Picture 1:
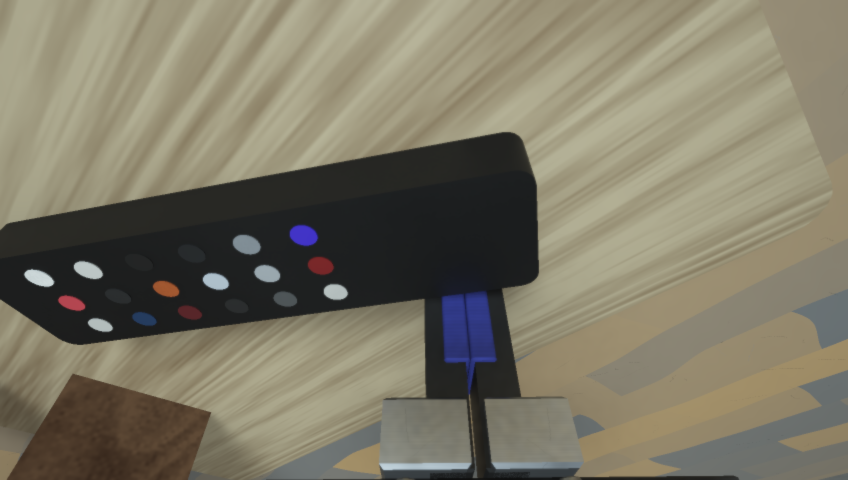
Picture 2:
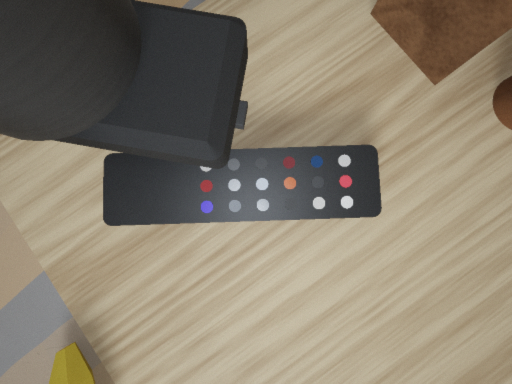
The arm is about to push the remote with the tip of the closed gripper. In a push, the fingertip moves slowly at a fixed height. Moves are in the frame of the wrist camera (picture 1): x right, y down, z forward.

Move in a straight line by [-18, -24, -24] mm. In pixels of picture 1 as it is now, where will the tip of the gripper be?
[406, 225]

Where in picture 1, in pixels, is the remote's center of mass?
[262, 253]

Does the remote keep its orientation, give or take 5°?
No
